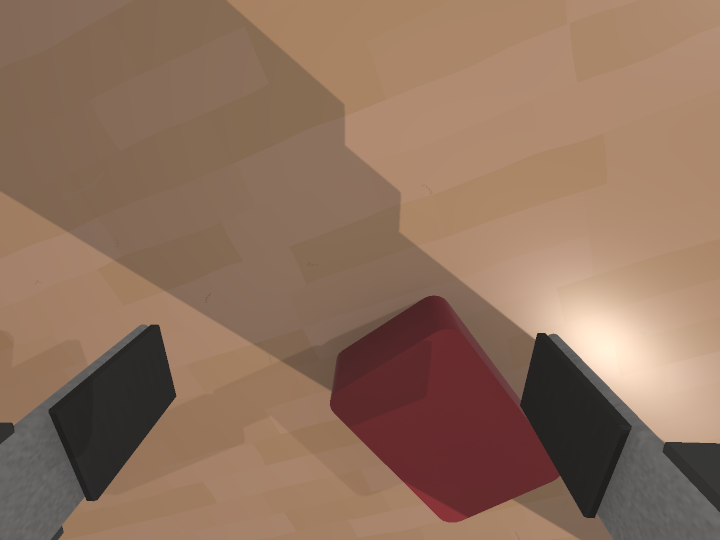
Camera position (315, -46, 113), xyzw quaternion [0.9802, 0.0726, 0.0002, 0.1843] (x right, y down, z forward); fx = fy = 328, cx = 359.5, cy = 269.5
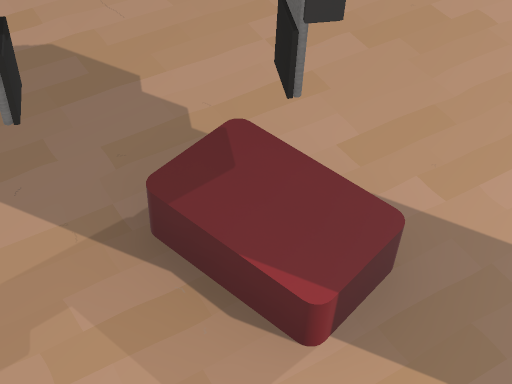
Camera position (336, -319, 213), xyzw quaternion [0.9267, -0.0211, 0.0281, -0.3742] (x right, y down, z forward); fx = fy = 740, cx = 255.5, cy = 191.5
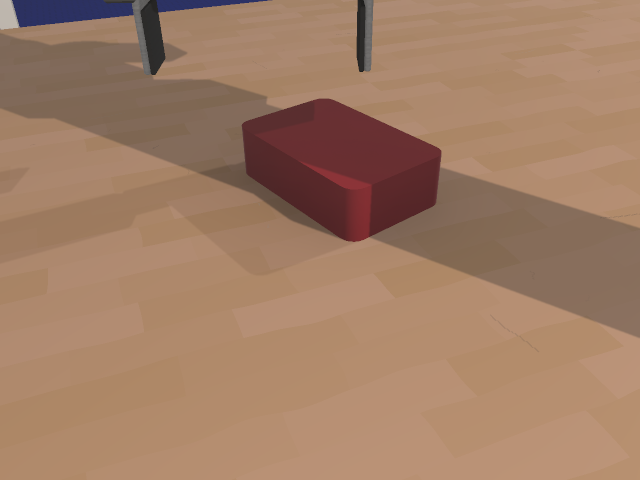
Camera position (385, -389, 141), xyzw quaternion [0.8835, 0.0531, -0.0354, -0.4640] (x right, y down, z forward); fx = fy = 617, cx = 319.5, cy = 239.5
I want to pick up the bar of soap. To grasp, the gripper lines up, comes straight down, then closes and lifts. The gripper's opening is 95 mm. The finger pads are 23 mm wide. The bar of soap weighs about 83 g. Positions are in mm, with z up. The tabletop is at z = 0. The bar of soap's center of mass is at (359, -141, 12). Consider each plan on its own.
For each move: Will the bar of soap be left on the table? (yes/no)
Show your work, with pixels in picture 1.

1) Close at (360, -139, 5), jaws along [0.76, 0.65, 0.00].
Open fingertips: (347, 442) and (554, 347)
Their height above the table: 5 mm
Way in: clear.
The fingers overlap it by 19 mm from their tips.
Width at the pads: 54 mm
Once gripped, the pads press on it head-on.
Weight: about 83 g
Center of mass: (443, 413), 0 mm horizontally from the middle of where it's gripped
The pads can hold that.
Answer: no

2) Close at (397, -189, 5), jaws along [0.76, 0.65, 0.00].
Open fingertips: (407, 522) and (595, 451)
Their height above the table: 5 mm
Way in: clear.
Between the pads: nothing. They close 7 mm to the side of it.
Answer: yes

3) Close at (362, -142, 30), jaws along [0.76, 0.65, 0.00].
Open fingertips: (345, 503) and (595, 400)
Their height above the table: 30 mm
Way in: clear.
Between the pads: nothing. They close 6 mm short of it.
Answer: yes

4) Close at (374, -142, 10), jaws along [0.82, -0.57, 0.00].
Open fingertips: (394, 347) and (547, 475)
Their height above the table: 10 mm
Way in: a finger hits the bar of soap at (420, 350).
Answer: yes

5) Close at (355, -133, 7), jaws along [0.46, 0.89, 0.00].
Open fingertips: (365, 455) and (520, 302)
Their height above the table: 7 mm
Way in: clear.
The fingers overlap it by 18 mm from their tips.
Width at the pads: 61 mm
Once gripped, the pads press on it about 10° from head-on.
Weight: about 83 g
Center of mass: (443, 413), 8 mm horizontally from the middle of where it's gripped
The pads can hold that.
Answer: no

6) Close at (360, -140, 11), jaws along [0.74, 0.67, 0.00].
Open fingertips: (345, 456) and (559, 356)
Their height above the table: 11 mm
Way in: clear.
The fingers overlap it by 13 mm from their tips.
Width at the pads: 53 mm
Once gripped, the pads press on it head-on.
Weight: about 83 g
Center of mass: (443, 413), 1 mm horizontally from the middle of where it's gripped
The pads can hold that.
Answer: no
